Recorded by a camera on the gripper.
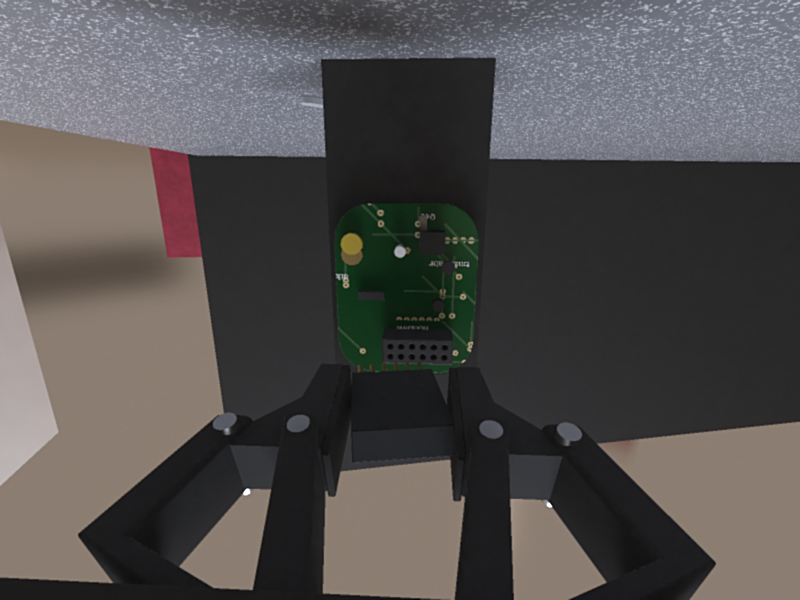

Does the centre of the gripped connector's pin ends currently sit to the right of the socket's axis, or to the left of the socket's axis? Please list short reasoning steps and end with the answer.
Tip at (389,370), socket at (417,351)
Gap along the axis ≈ 11.4 mm
Pushed straight in, it lands at (392,354)
Its miss has a component of 24.6 px to the left
Scale that way ≈ 3.09 px/mm
Offset = 24.6 / 3.09 = 8.0 mm
Final answer: Left
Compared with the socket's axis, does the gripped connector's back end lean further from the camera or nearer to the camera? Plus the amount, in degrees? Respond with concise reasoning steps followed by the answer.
If it were straight, the gripped connector would be seen about 27° from end-on
It's seen about 26° from end-on
Its back end leans 27 - 26 = 1° nearer to the camera, so its tip points further from the camera
Final answer: Nearer, 1°
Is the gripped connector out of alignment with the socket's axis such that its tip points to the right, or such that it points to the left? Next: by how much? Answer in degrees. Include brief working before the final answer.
Tip at (389,370)
30 mm back along its center line: (400,429)
If it were straight, that would be at (380,430)
The difference has a component of 20.2 px to the right
At about 4.42 px/mm, that's 20.2 / 4.42 = 4.6 mm
Its back end leans asin(4.6 / 30) = 9° that way, so its tip points to the left
Final answer: Left, 9°
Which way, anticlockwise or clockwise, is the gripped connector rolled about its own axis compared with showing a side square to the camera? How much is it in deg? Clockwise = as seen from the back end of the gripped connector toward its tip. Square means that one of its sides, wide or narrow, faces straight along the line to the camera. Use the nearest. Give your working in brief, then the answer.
Across its tip, its midline runs from (360,371) to (418,369)
Square to the camera, that would run from (360,376) to (418,365)
So it's rolled about 9° clockwise
Final answer: Clockwise, 9°
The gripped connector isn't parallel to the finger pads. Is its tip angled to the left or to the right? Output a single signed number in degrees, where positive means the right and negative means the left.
-9
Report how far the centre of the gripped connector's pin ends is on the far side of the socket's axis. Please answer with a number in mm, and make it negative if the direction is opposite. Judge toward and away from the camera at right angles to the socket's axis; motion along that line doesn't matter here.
1.8
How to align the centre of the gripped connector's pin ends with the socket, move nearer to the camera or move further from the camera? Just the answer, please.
Nearer
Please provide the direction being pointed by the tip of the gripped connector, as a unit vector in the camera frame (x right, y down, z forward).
[-0.11, -0.27, 0.96]
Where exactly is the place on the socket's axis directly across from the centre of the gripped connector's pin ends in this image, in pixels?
(417,367)
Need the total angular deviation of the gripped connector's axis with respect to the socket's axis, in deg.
9°
